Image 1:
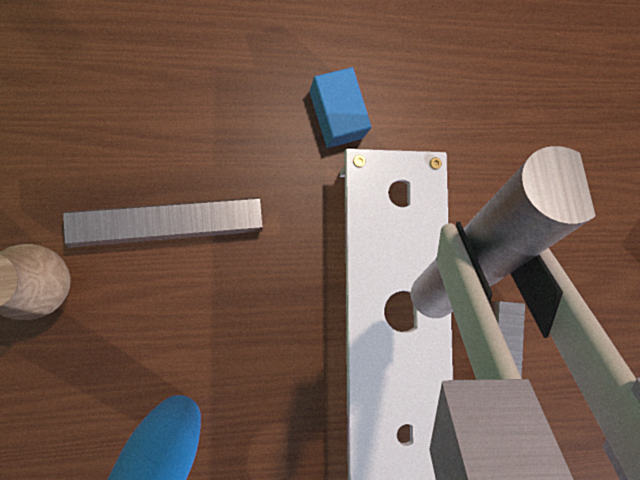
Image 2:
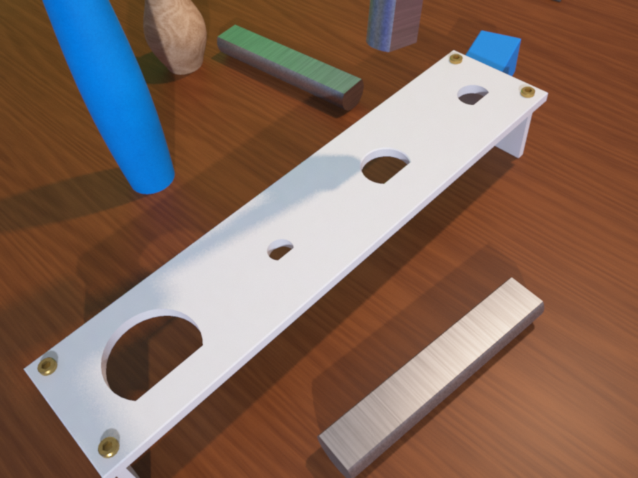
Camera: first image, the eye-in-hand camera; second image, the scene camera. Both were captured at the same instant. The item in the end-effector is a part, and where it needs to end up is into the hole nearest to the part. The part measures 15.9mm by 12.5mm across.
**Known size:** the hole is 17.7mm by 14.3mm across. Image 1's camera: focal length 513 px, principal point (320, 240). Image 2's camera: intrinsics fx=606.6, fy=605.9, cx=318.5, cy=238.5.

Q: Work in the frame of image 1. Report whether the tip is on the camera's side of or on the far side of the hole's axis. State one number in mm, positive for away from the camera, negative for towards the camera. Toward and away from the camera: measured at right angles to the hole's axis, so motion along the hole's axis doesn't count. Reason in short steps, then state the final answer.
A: Image 1: tip at (433, 295), hole at (404, 311)
Image 2: tip at (391, 42), hole at (385, 165)
Let g be the gap along the axis, d the offset away from image 1's camera, and s the offset downward in image 1
s ≈ -7.1 mm
In image 1 it looks 9.0 mm out along the axis: 0.31 g + 0.95 d + 0.05 s = 9.0
In image 2 it looks 37.4 mm out along the axis: 0.71 g - 0.52 d - 0.47 s = 37.4
Solving: g = 44.5 mm, d = -4.7 mm
Final answer: -4.7
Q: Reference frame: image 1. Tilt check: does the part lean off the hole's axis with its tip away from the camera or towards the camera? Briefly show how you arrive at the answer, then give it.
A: Tip at (433, 295)
50 mm back along its center line: (491, 246)
If it were straight, that would be at (508, 298)
The difference has a component of 17.0 px towards the camera
At about 3.84 px/mm, that's 17.0 / 3.84 = 4.4 mm
Its back end leans asin(4.4 / 50) = 5° that way, so its tip points away from the camera
Final answer: Away
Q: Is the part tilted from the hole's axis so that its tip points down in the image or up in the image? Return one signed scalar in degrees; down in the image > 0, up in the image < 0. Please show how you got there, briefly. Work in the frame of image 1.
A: Tip at (433, 295)
50 mm back along its center line: (491, 246)
If it were straight, that would be at (508, 298)
The difference has a component of 51.0 px up in the image
At about 4.07 px/mm, that's 51.0 / 4.07 = 12.5 mm
Its back end leans asin(12.5 / 50) = 14° that way, so its tip points down in the image
Final answer: +14
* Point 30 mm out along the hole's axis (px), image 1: (429, 315)
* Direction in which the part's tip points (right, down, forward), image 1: [-0.08, 0.35, 0.94]
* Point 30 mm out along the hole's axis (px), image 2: (385, 97)
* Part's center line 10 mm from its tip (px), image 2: (396, 9)
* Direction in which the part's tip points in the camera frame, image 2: [-0.05, 0.78, 0.62]
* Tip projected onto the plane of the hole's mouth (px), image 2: (391, 149)
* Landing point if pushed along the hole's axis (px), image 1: (395, 293)
